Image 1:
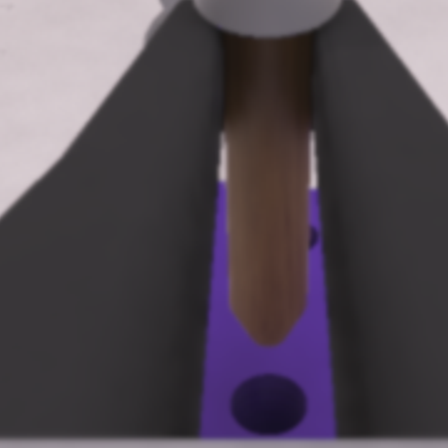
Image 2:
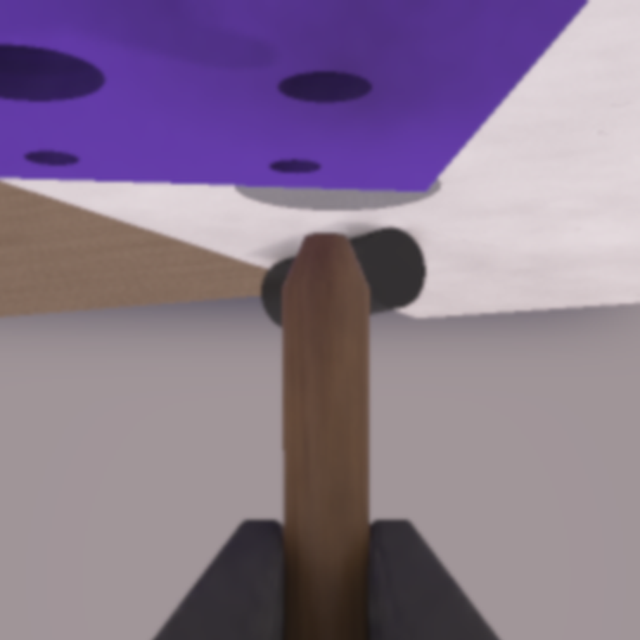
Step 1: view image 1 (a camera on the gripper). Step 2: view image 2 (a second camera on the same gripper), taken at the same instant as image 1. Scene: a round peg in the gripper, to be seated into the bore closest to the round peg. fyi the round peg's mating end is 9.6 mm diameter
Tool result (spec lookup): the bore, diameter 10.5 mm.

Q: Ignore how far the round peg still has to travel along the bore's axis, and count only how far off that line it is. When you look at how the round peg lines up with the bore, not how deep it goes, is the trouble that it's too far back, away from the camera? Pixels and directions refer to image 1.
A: No
